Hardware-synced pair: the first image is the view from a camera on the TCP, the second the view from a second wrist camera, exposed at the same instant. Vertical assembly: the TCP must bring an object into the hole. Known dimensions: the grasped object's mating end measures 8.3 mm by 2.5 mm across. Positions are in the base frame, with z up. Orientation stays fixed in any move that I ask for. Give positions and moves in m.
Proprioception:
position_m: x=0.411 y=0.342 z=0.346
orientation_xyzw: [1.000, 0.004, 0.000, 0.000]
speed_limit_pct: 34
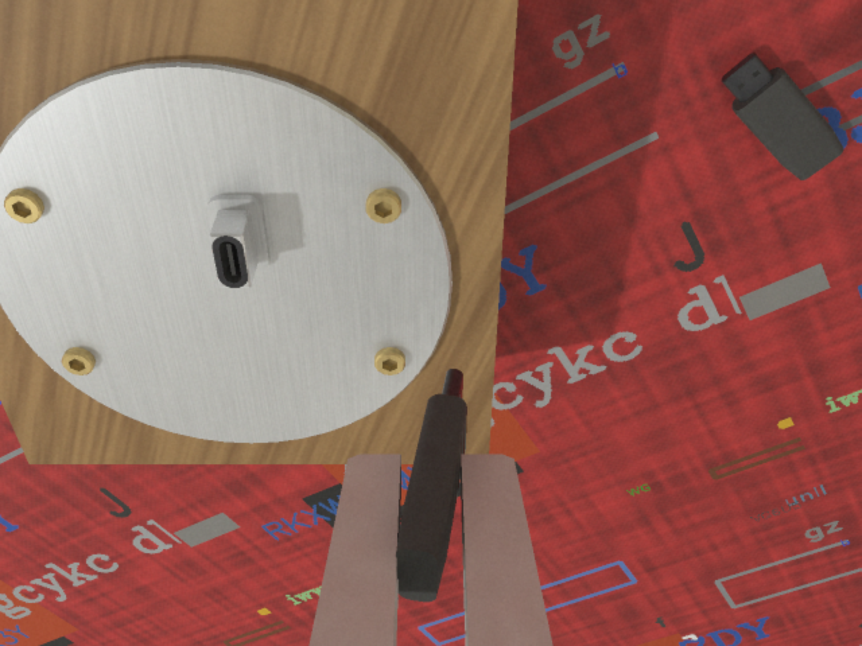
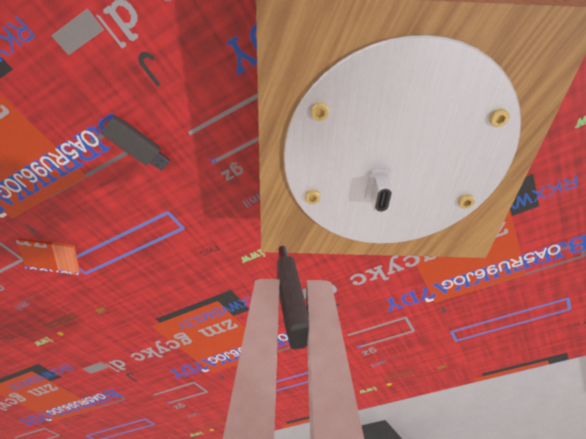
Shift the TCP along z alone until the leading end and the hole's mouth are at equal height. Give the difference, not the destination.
x=0.000 y=0.000 z=-0.032
